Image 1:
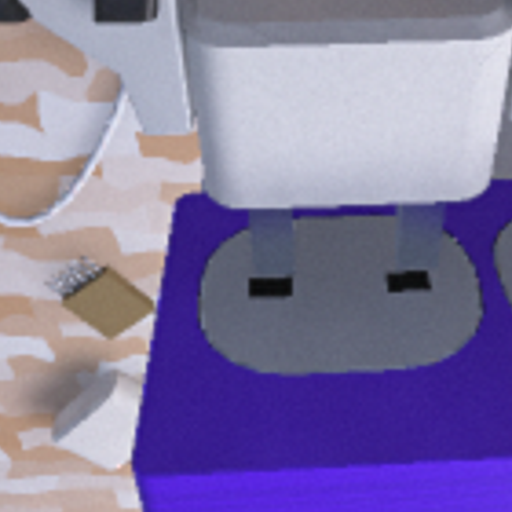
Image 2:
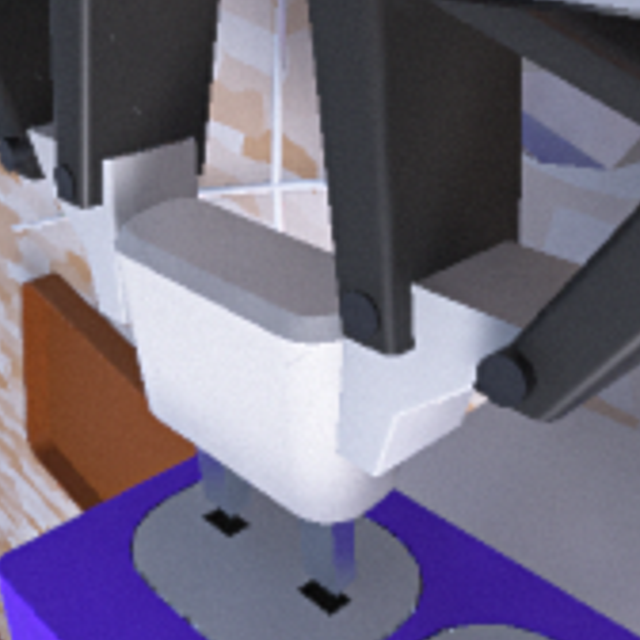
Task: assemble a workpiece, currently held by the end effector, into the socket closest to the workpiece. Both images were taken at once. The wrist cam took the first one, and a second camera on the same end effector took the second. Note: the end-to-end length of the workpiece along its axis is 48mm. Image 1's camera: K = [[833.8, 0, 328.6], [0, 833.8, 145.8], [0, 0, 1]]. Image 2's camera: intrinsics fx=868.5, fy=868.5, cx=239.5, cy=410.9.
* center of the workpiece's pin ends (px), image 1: [345, 264]
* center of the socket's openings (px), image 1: [339, 284]
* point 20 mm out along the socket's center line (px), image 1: [338, 182]
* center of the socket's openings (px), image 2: [272, 556]
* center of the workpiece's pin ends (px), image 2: [276, 538]
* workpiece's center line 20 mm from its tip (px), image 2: [264, 436]
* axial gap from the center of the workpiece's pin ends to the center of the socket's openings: 4.4 mm
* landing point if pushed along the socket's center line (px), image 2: [276, 560]
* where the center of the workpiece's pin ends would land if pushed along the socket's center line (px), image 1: [345, 285]

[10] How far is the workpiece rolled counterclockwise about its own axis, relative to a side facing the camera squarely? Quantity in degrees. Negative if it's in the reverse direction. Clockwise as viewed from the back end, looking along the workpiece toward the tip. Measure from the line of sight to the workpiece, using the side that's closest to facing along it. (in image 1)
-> 5

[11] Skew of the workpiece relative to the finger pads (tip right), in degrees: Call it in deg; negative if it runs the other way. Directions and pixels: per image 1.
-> 0

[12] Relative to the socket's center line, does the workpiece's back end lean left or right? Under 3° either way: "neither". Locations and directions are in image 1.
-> neither

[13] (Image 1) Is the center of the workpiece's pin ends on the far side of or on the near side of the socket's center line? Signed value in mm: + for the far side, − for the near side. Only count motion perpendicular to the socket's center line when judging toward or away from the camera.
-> -0.1

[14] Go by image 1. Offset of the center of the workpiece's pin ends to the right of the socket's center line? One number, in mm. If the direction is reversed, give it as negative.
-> 1.0

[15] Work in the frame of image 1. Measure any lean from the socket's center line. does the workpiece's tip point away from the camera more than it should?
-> yes

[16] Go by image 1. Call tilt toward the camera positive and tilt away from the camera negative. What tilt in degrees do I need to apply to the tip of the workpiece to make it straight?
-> +7°

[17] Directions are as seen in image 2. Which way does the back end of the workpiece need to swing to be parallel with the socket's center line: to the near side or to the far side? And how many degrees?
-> far side, 5°

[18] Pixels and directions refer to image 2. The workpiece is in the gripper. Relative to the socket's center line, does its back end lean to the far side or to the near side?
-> near side
